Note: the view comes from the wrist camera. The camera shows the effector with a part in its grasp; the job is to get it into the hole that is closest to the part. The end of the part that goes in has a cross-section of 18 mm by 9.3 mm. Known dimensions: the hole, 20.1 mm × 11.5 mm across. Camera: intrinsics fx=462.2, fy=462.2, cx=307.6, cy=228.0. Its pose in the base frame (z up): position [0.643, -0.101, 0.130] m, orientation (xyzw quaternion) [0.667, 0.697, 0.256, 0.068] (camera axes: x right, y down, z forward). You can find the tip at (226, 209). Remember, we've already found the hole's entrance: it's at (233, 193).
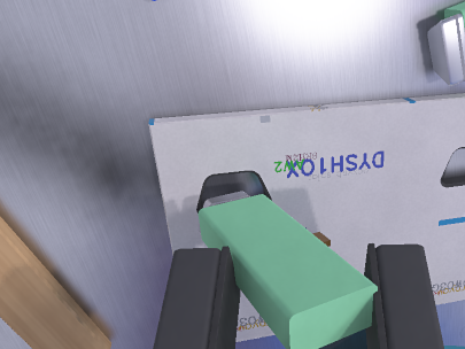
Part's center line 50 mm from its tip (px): (317, 302)
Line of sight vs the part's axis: 31°
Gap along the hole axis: 3.6 mm
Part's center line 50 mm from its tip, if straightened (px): (251, 318)
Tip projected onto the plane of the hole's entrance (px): (225, 204)
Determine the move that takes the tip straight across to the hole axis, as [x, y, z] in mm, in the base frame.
[-3.2, 2.4, 0.0]
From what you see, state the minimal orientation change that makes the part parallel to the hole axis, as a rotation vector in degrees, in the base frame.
[16, 2, 0]
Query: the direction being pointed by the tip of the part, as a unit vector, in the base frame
[0.03, -0.27, -0.96]
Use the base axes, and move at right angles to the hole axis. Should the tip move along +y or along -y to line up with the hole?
+y
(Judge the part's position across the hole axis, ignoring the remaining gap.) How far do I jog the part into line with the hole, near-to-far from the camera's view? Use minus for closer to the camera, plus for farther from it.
-2.5 mm
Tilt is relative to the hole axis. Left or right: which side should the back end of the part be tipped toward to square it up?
Left
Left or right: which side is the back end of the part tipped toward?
Right
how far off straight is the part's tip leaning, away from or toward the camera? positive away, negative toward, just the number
-3°
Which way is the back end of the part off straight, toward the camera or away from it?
Away from the camera, by 3°.
